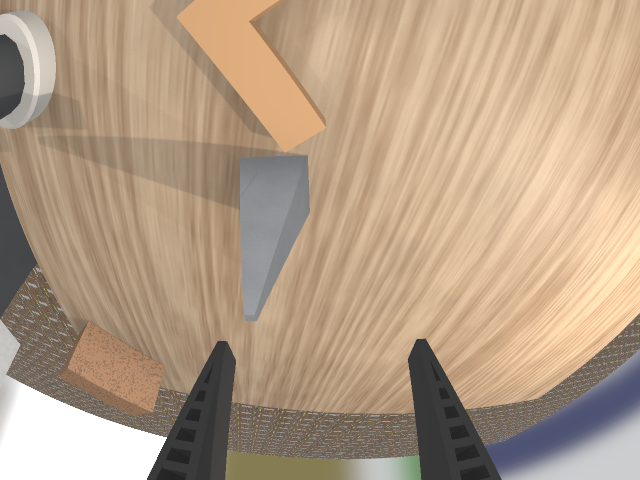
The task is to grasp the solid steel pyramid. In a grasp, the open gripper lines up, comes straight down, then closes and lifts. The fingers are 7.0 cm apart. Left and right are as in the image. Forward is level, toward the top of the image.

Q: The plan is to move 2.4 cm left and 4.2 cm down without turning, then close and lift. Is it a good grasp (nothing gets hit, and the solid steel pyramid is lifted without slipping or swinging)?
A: Yes.

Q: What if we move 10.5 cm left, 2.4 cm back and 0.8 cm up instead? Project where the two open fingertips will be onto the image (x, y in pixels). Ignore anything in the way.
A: (66, 362) and (170, 384)

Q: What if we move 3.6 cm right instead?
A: (324, 354) and (490, 341)

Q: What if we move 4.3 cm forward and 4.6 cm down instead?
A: (233, 192) and (408, 190)

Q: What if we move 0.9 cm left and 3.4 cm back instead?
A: (229, 384) and (375, 385)

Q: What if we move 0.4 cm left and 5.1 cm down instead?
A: (243, 262) and (384, 260)

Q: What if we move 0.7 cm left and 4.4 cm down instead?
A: (234, 271) and (379, 270)

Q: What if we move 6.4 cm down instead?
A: (254, 244) and (386, 242)

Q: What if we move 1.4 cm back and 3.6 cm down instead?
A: (250, 303) and (391, 301)
